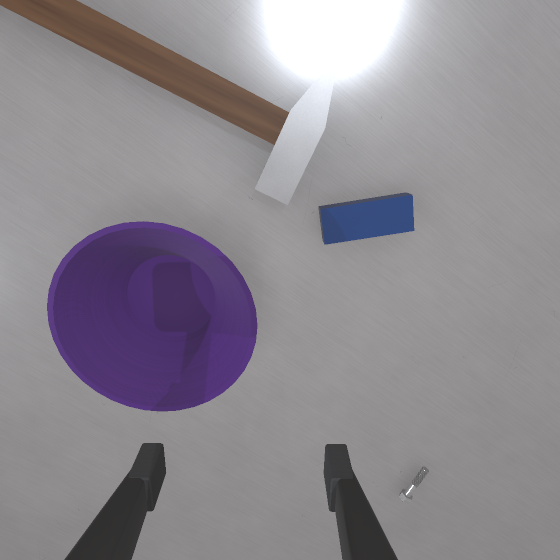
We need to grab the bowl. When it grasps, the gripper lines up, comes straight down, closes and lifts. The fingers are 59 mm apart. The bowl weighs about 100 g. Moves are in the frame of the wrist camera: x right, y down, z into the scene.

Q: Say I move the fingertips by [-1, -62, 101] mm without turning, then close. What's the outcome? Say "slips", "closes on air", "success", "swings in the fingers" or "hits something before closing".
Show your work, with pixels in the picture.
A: Open fingertips: [209, 285] and [304, 286]
Their height above the table: 30 mm
Way in: clear.
The fingers overlap it by 18 mm from their tips.
Width at the pads: 17 mm
Once gripped, the pads press on it about 20° from head-on.
Weight: about 100 g
Center of mass: [165, 306], 55 mm horizontally from the middle of where it's gripped
That's more twist than the pads can resist.
Answer: swings in the fingers
